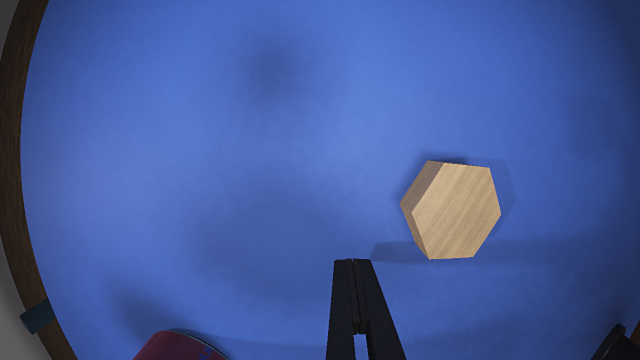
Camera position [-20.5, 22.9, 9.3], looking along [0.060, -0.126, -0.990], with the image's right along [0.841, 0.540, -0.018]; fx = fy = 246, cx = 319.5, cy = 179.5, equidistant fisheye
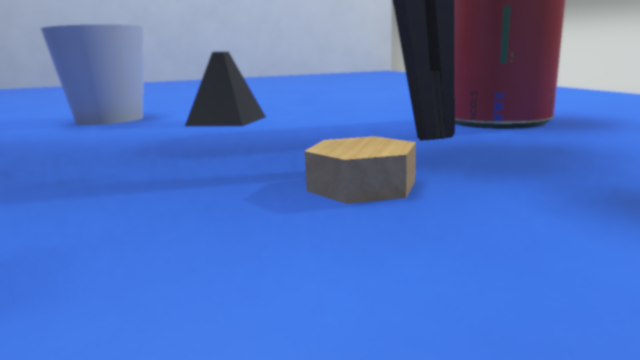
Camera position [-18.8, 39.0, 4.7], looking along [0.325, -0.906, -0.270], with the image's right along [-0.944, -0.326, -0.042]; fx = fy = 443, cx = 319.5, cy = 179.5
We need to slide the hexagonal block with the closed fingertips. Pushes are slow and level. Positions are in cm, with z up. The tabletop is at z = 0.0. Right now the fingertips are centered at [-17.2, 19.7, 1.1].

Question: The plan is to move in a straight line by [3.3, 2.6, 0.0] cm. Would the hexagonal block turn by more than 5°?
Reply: Yes.

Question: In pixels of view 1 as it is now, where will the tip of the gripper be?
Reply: [453, 250]
